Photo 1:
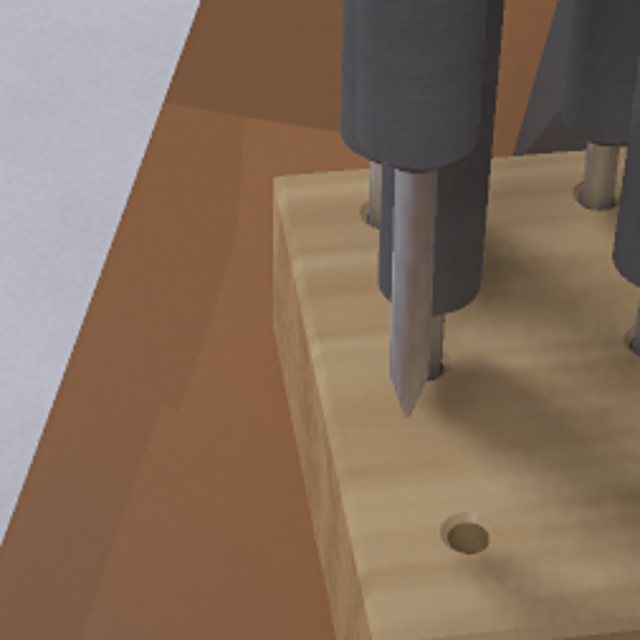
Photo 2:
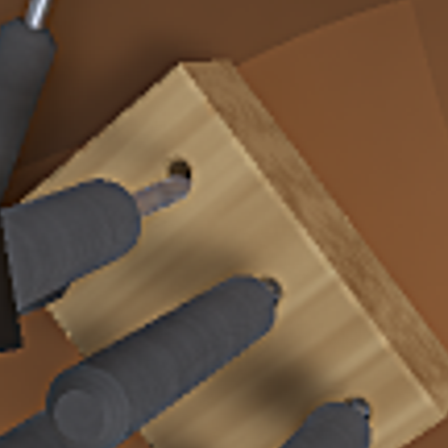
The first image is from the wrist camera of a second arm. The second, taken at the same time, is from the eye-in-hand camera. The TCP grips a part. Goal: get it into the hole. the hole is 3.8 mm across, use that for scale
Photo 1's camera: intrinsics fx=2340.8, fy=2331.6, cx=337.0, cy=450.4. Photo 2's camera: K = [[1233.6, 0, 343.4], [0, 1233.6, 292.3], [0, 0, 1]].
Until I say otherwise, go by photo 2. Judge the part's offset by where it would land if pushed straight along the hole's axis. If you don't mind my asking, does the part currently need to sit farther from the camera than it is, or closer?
farther
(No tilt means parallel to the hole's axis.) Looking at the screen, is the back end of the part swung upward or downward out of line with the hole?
downward
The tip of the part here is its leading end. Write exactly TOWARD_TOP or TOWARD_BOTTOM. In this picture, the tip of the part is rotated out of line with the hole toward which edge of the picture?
TOWARD_TOP
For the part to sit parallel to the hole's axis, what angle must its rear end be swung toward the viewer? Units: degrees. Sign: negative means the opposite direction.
-1
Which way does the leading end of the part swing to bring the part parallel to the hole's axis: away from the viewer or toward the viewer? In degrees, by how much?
1° toward
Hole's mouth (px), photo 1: [469, 533]
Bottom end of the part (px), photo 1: [407, 416]
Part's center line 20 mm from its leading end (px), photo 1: [414, 231]
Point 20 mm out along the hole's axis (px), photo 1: [483, 369]
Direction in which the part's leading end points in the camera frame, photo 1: [-0.01, 0.72, 0.69]
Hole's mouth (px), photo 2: [177, 173]
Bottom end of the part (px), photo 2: [190, 182]
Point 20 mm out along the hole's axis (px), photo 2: [120, 190]
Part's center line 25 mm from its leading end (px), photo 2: [118, 213]
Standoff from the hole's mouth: 11.4 mm
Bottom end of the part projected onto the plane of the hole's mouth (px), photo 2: [219, 173]
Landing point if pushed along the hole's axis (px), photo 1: [402, 507]
